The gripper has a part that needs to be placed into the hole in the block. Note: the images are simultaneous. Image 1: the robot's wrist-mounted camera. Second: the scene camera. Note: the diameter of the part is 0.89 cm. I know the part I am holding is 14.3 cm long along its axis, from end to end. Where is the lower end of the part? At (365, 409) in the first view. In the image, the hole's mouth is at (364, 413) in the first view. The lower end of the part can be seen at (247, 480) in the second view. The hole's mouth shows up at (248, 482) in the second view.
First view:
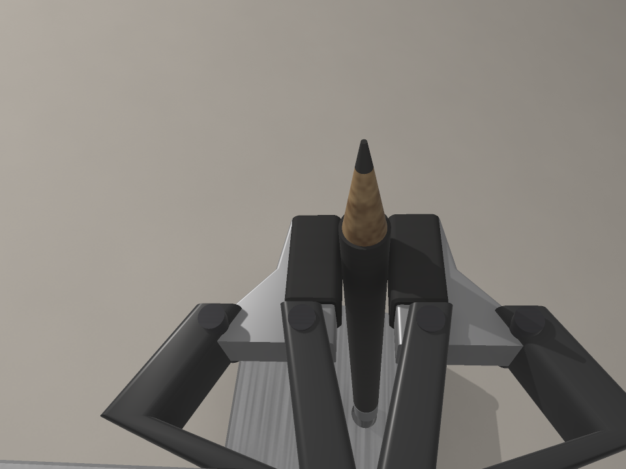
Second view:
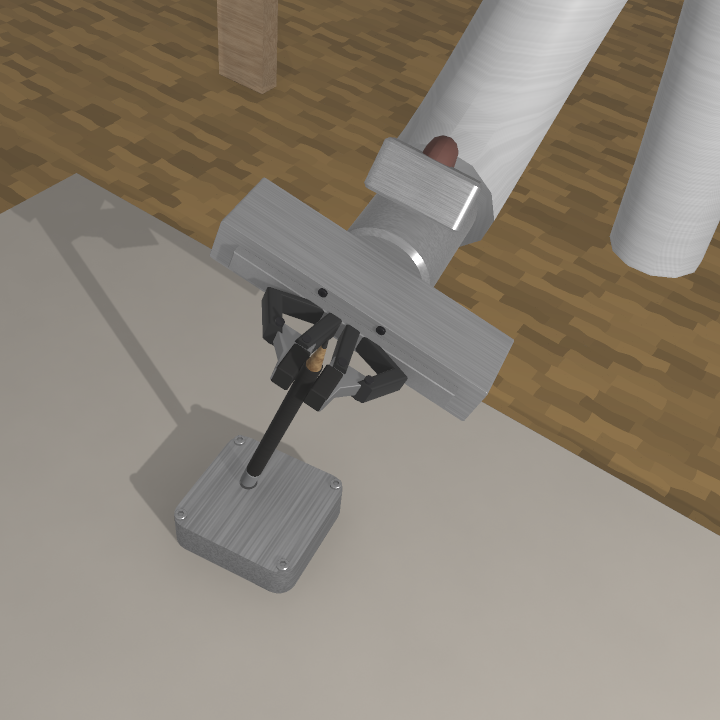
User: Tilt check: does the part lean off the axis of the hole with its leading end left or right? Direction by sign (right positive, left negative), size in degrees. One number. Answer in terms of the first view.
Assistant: 18
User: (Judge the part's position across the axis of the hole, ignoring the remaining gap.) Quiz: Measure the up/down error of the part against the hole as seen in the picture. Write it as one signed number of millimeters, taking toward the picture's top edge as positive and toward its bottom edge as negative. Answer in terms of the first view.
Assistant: +1.0 mm
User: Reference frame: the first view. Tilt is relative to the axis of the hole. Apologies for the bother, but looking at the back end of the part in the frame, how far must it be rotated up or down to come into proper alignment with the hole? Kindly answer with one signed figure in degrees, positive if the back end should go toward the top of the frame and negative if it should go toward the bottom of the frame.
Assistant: -3°
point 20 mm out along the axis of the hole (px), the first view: (381, 402)
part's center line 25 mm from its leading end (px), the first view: (365, 391)
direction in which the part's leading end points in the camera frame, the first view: [0.08, 0.56, 0.82]
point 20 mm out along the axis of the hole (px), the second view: (248, 460)
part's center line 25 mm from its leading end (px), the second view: (259, 460)
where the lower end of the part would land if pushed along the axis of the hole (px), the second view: (247, 483)
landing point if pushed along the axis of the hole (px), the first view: (364, 411)
